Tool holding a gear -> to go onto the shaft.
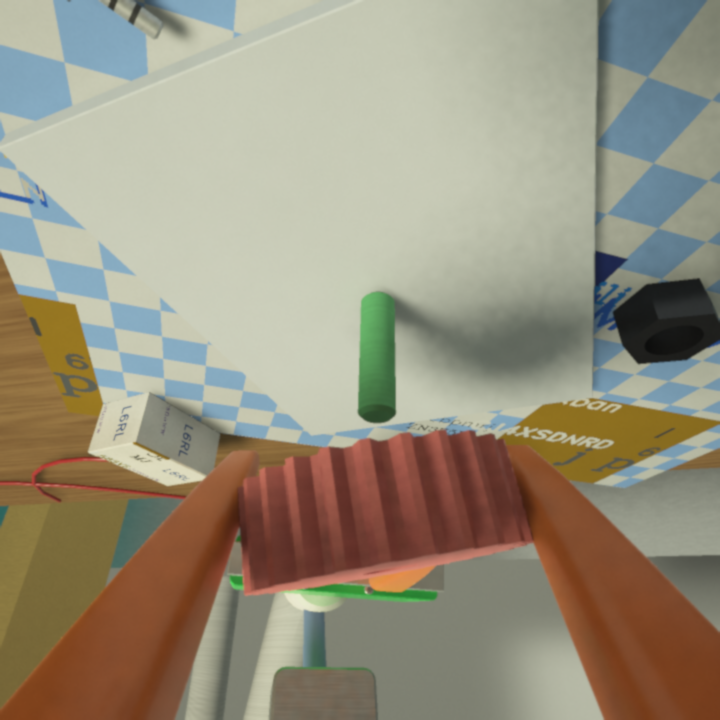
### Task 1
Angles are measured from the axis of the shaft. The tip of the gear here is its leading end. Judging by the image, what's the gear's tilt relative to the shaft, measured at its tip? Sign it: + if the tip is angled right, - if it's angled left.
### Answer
-11°

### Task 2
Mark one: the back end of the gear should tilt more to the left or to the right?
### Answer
left

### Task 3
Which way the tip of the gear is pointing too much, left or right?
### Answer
It points too much to the left.

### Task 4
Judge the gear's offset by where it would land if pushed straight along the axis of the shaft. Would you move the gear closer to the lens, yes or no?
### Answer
No

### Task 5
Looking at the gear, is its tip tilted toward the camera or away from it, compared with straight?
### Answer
toward

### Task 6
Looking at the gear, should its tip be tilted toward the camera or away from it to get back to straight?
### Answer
away

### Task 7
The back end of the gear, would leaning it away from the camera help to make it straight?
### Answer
No

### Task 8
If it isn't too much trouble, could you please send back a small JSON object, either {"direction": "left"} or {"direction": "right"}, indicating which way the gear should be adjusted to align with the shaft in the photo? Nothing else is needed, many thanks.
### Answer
{"direction": "right"}

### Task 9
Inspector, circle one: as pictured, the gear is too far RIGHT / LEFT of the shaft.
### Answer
Left

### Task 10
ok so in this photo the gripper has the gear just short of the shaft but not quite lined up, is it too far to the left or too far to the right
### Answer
too far to the left
